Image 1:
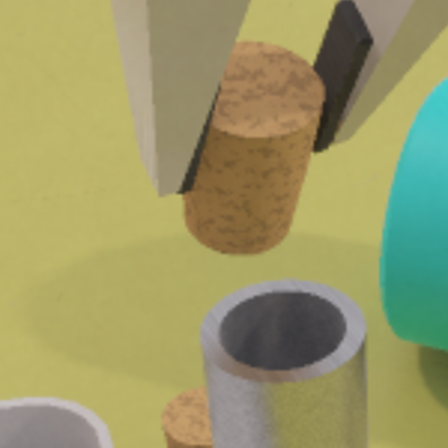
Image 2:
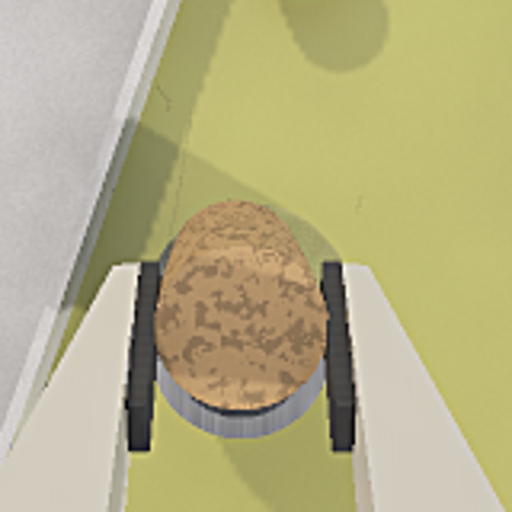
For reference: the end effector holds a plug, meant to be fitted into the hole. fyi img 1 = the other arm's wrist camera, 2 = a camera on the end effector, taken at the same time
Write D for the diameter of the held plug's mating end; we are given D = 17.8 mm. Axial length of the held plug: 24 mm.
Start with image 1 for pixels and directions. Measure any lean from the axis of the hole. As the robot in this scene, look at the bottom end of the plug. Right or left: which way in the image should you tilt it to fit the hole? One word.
right
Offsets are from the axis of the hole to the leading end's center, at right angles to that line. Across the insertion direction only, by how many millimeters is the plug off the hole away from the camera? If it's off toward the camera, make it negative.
+11.1 mm
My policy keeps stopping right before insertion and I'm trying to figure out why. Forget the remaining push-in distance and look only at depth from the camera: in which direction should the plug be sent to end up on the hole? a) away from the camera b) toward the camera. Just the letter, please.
b
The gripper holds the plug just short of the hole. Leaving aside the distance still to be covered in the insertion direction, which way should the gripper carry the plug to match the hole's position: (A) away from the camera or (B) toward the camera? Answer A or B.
B
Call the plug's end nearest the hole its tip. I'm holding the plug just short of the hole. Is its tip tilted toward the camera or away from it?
Away from the camera.
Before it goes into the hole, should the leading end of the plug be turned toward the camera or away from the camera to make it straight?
toward
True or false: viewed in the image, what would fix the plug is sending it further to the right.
True
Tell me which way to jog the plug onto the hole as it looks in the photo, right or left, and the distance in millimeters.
Right, 5.1 millimeters
